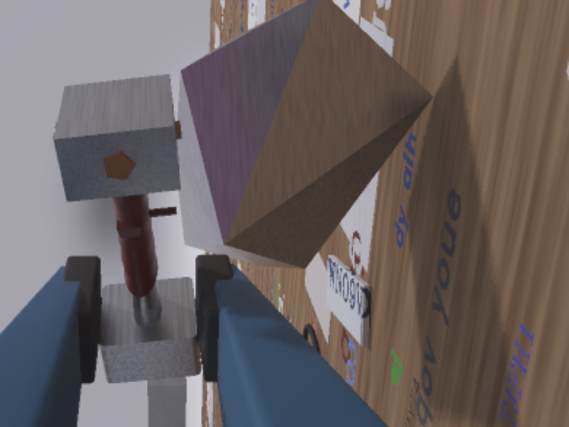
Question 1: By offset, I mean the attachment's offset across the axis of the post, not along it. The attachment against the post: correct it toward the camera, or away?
away

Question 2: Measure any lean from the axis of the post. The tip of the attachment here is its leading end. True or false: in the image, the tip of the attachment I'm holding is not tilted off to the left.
True

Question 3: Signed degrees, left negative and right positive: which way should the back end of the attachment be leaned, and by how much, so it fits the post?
+6°

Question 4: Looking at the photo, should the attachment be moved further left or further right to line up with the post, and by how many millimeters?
Further right, 2.6 mm

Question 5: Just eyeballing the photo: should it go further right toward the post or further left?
It should go further right.

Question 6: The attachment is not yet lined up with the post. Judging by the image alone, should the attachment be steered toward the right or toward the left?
Toward the right
